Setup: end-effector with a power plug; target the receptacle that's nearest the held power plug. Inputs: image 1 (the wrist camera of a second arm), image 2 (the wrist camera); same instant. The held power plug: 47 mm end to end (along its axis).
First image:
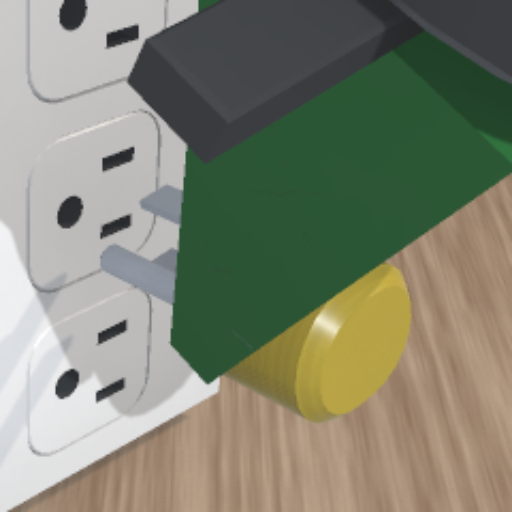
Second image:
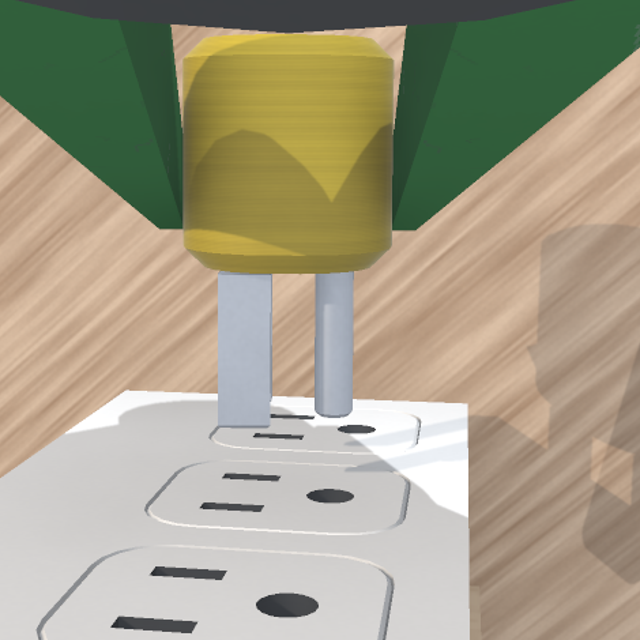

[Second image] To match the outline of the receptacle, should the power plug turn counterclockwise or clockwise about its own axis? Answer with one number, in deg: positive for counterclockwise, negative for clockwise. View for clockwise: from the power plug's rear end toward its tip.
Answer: -9
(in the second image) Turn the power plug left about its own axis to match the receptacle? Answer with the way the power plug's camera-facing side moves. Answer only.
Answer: Yes
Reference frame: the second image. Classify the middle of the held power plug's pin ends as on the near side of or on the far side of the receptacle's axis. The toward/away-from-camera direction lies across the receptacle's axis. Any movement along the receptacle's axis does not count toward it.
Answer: Far side
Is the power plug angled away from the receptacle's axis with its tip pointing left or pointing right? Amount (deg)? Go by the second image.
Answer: 0 degrees
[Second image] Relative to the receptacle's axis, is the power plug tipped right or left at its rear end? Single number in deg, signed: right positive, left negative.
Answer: 0
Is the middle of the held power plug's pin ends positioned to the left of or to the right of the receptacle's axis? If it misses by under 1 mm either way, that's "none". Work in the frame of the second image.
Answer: none
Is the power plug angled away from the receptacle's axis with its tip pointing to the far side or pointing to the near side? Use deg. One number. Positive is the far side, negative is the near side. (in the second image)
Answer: 1
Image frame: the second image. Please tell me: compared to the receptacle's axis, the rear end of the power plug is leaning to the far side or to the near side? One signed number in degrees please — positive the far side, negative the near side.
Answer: -1
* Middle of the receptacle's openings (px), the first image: [95, 201]
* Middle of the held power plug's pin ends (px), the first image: [133, 241]
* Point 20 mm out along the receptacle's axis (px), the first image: [182, 243]
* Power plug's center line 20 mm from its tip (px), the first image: [224, 283]
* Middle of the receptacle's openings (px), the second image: [282, 493]
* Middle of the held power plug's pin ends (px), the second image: [286, 414]
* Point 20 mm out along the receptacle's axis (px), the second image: [283, 332]
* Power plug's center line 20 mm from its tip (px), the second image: [287, 256]
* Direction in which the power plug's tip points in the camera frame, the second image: [0.00, 1.00, 0.09]
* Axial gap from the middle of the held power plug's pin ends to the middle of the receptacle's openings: 9.0 mm
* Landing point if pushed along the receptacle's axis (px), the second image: [286, 484]
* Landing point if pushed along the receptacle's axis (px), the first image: [95, 222]
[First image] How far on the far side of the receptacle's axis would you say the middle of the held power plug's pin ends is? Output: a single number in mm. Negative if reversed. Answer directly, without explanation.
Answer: 2.4
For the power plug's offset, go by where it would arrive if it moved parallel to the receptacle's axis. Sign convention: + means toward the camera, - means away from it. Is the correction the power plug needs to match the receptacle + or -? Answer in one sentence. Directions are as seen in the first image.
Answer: The correction is +.
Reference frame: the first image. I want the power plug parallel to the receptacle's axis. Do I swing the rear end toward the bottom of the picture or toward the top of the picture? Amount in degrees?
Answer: 1 degree down
